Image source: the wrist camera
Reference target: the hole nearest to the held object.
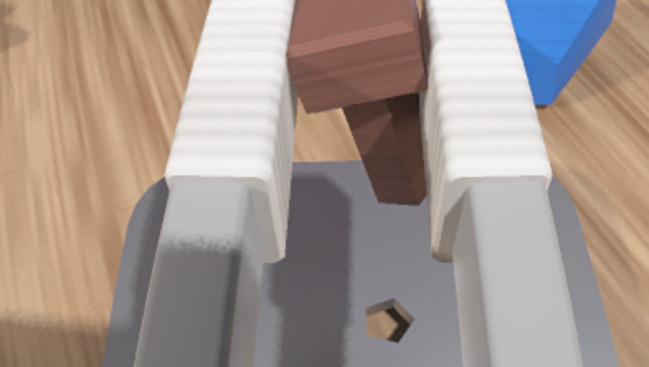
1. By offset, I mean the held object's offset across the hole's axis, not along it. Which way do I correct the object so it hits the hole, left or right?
left
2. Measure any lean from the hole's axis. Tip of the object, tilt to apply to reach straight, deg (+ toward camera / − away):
-4°
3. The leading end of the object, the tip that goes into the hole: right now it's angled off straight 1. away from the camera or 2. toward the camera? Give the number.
2
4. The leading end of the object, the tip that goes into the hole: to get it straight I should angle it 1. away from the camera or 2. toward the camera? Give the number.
1
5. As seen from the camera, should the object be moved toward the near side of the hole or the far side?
near
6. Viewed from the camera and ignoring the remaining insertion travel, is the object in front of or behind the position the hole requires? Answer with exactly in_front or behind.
behind
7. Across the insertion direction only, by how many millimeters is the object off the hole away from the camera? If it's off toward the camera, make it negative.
+1.5 mm
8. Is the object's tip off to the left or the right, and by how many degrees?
The right, 16°
